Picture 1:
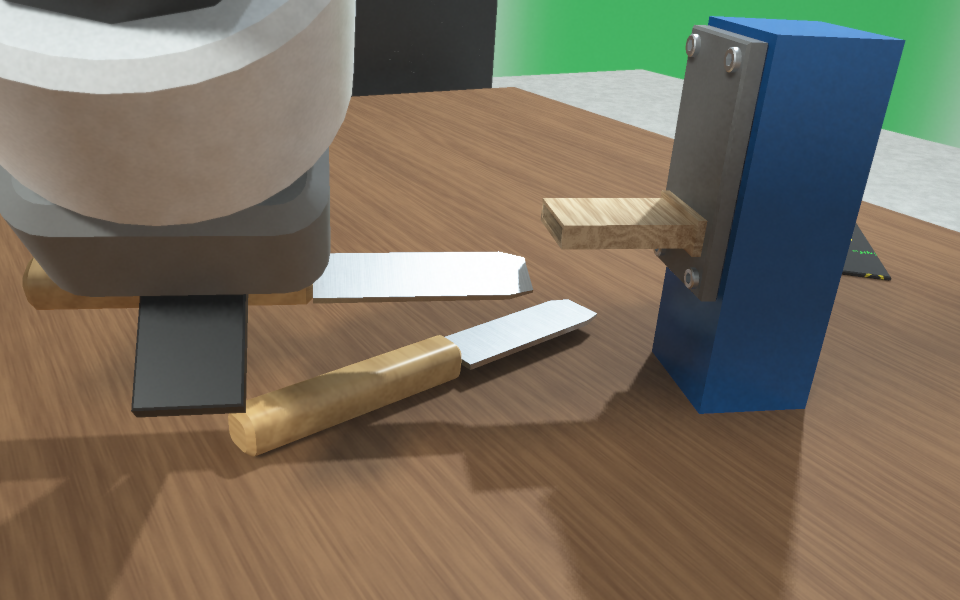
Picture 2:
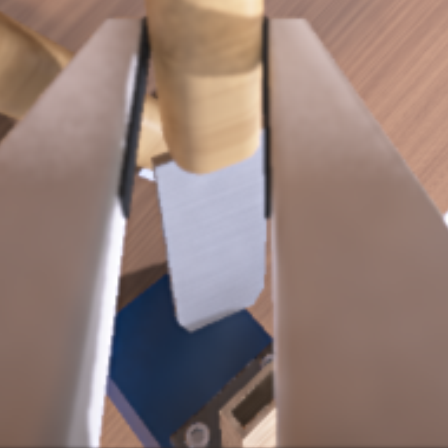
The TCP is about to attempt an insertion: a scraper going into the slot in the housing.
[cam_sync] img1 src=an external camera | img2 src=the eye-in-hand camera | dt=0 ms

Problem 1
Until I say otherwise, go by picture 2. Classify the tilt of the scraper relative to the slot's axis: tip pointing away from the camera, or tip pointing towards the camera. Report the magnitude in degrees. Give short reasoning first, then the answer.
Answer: If it were straight, the scraper would be seen about 23° from end-on
It's seen about 23° from end-on
Its rear end leans 23 - 23 = 0°
Answer: 0 deg
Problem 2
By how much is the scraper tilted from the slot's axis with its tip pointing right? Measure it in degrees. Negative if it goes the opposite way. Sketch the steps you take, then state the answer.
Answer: Tip at (221, 315)
50 mm back along its center line: (214, 196)
If it were straight, that would be at (214, 196)
The difference has a component of 0.0 px left
At about 5.56 px/mm, that's 0.0 / 5.56 = 0.0 mm
Its rear end leans asin(0.0 / 50) = 0° that way
Answer: 0
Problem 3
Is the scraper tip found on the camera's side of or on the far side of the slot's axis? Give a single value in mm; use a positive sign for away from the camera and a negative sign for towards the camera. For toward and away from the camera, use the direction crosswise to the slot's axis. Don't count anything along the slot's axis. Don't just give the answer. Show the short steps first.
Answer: Picture 2: tip at (221, 315), slot at (274, 382)
Picture 1: tip at (528, 274), slot at (551, 222)
Let g be the gap along the axis, d the offset away from picture 2's camera, and s the offset to the right in picture 2
s ≈ -12.1 mm
In picture 2 it looks 12.3 mm out along the axis: 0.33 g + 0.94 d + 0.1 s = 12.3
In picture 1 it looks 7.3 mm out along the axis: 0.96 g + 0.24 d + 0.13 s = 7.3
Solving: g = 6.2 mm, d = 12.2 mm
Answer: 12.2
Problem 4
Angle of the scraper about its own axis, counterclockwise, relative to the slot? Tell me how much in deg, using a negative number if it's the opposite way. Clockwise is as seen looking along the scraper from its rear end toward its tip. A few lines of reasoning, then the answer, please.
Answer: Across its tip, its midline runs from (189, 329) to (252, 302)
Matched to the slot, that would run from (195, 338) to (246, 293)
So it's rolled about 18° clockwise
Answer: -18
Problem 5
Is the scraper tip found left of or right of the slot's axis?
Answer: left
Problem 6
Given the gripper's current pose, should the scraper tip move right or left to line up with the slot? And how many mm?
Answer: right, 12.1 mm
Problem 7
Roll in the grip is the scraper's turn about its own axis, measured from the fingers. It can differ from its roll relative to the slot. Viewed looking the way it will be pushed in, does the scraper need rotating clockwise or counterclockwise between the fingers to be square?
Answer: clockwise
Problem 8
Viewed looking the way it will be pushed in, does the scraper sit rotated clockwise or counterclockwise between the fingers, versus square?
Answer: counterclockwise
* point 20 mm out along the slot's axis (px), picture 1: (488, 222)
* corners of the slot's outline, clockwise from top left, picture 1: (543, 204), (562, 228), (560, 242), (542, 217)
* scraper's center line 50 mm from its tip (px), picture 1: (368, 277)
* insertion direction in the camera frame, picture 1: [0.98, -0.02, 0.18]
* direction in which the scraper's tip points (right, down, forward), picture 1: [0.98, -0.02, 0.18]
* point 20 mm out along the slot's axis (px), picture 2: (277, 346)
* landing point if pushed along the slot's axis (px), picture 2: (222, 327)
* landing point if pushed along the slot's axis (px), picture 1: (547, 274)
